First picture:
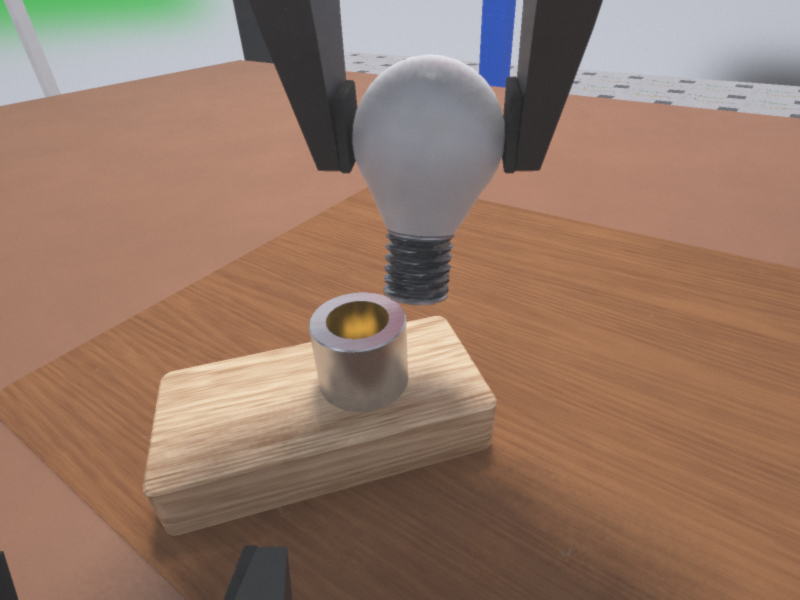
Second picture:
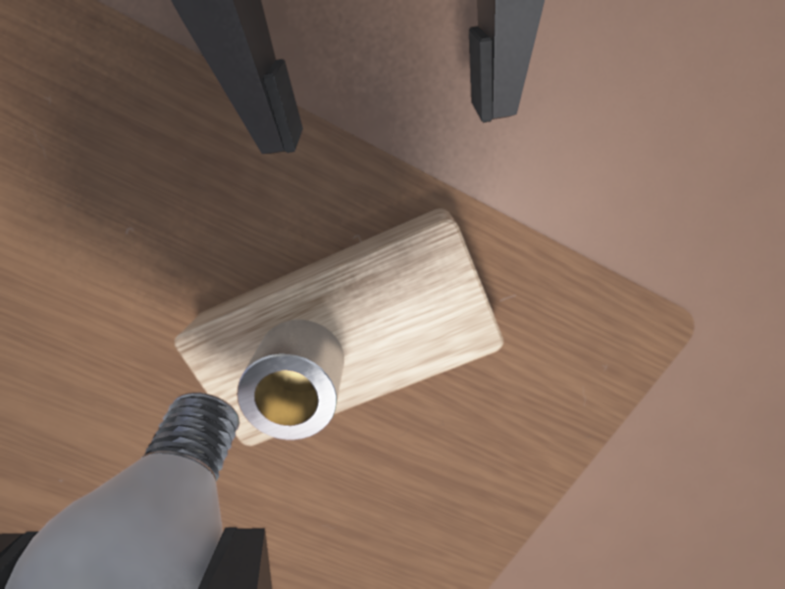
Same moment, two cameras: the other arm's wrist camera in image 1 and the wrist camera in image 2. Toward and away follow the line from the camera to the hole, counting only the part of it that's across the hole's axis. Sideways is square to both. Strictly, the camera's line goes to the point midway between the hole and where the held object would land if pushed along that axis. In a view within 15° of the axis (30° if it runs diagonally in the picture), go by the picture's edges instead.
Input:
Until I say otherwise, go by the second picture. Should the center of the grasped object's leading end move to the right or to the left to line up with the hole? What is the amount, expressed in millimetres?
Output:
right, 16.5 mm
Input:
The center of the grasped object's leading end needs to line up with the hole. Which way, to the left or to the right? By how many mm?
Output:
right, 16.5 mm
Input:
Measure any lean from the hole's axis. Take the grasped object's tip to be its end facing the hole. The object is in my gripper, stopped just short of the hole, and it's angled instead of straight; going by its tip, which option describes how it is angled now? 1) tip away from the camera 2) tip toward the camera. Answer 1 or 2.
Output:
2
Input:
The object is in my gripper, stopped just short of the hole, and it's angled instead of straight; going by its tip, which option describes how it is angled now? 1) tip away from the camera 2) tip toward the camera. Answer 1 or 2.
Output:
2
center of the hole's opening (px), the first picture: [357, 319]
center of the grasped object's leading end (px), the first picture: [415, 295]
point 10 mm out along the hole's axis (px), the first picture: [354, 289]
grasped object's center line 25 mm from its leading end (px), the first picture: [423, 195]
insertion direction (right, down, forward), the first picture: [0.04, 0.82, 0.57]
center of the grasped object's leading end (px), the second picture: [206, 413]
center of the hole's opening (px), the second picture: [286, 399]
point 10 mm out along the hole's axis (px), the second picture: [278, 421]
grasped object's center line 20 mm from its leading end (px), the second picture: [170, 490]
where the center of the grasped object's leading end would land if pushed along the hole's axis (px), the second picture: [222, 387]
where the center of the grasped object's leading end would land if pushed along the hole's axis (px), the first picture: [416, 330]
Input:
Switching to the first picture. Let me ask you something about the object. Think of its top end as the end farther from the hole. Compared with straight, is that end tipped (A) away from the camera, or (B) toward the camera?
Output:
A
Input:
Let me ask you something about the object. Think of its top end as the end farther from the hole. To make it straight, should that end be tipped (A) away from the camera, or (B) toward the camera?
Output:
B
